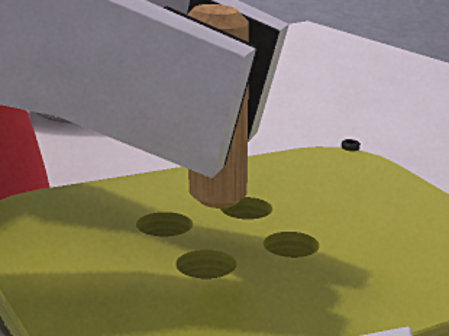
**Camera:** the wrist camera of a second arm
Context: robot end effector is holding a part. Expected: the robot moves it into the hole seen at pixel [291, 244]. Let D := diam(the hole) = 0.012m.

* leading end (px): (218, 200)
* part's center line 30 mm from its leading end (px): (216, 47)
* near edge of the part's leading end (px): (217, 208)
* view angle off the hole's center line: 63°
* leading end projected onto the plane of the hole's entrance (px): (218, 245)
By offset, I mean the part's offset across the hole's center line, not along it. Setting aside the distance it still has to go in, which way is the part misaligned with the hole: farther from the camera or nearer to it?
Nearer
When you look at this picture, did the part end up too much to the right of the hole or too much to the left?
left
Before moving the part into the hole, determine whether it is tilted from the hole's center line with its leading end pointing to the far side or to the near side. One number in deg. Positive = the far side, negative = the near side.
0
